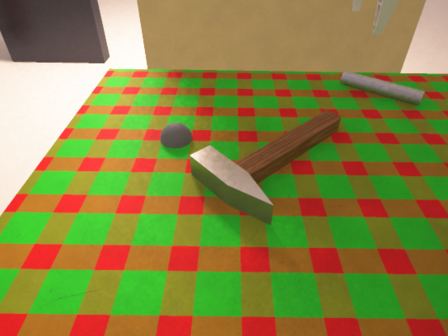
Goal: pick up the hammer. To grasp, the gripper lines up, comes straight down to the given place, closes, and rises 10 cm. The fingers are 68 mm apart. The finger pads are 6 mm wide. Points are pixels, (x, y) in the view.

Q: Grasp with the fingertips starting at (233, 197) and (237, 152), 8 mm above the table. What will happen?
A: A finger hits the hammer on the way in.
